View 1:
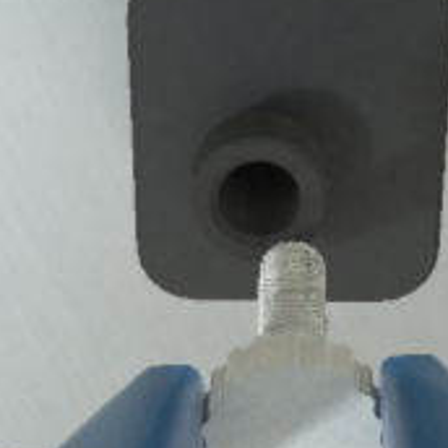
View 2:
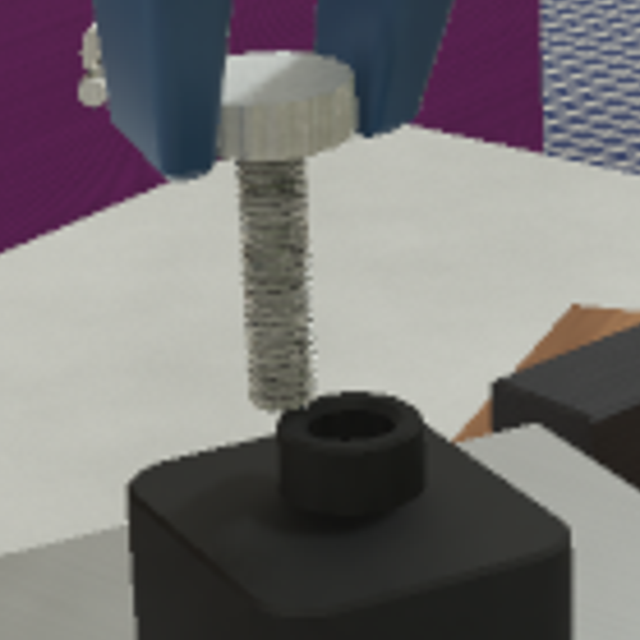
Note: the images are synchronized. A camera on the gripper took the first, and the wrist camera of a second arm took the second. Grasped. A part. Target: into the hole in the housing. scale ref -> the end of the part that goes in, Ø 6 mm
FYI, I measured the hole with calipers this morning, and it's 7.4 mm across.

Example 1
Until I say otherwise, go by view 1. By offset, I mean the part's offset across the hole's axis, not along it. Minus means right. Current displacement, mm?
-3.0 mm
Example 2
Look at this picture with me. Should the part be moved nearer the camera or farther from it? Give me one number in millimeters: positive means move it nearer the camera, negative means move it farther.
+6.4 mm
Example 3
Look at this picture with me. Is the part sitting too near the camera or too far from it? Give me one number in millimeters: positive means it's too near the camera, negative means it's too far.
-6.4 mm
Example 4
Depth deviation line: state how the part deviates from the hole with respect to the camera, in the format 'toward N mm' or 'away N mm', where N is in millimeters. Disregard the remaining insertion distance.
away 6.4 mm
